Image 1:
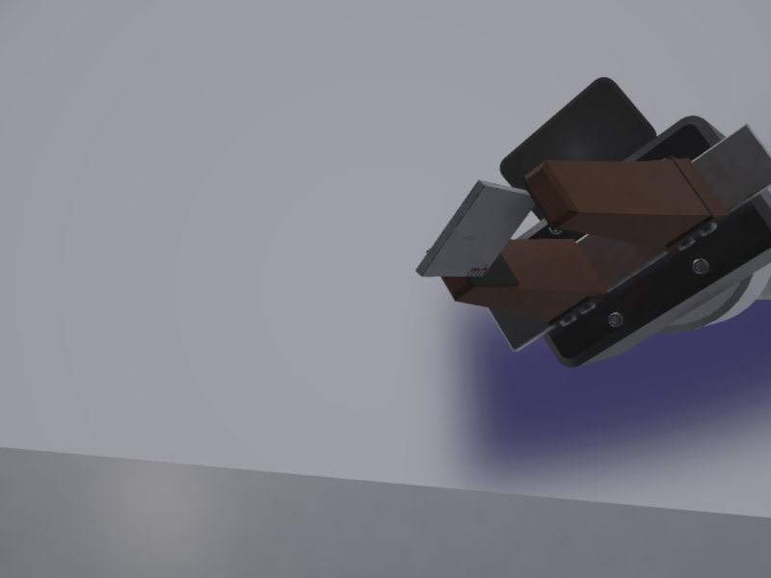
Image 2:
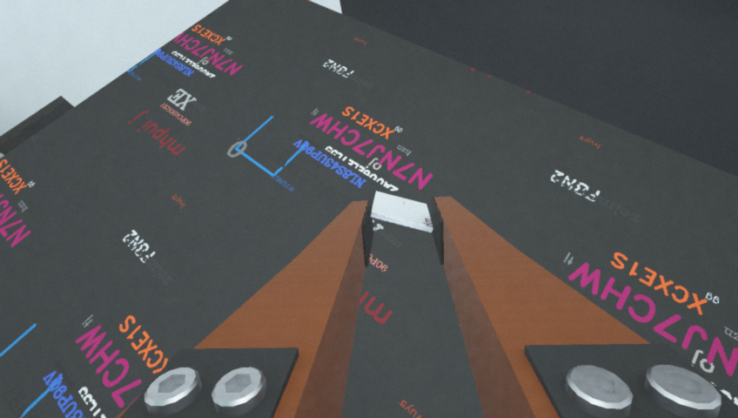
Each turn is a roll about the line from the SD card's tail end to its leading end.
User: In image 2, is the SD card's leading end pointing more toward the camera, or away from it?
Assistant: Away

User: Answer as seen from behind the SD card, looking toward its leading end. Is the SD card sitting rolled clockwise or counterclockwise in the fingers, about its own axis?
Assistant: Clockwise

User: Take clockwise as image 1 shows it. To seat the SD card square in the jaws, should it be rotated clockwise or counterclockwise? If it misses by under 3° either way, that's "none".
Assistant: Clockwise
